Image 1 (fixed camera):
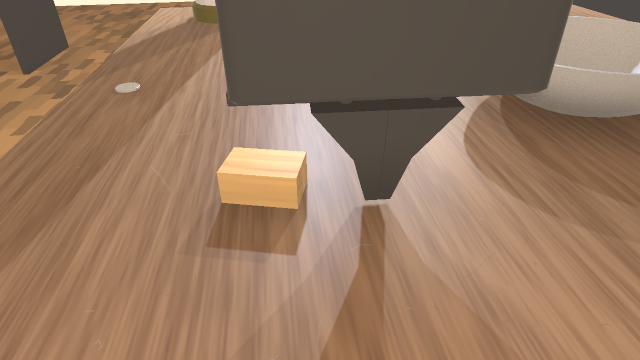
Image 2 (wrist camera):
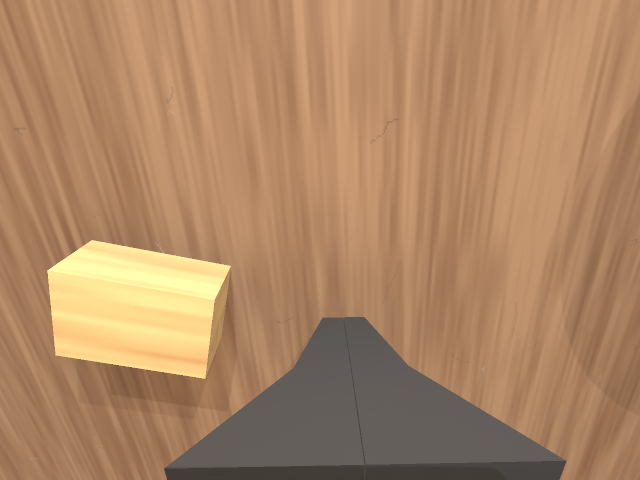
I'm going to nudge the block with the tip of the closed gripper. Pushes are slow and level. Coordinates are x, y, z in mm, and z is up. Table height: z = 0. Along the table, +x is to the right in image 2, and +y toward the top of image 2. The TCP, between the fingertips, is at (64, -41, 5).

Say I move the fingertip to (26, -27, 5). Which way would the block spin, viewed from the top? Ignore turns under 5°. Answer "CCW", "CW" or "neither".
CCW

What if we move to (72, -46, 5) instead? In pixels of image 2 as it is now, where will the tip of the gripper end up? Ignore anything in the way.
(368, 349)

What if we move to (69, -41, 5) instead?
(360, 335)
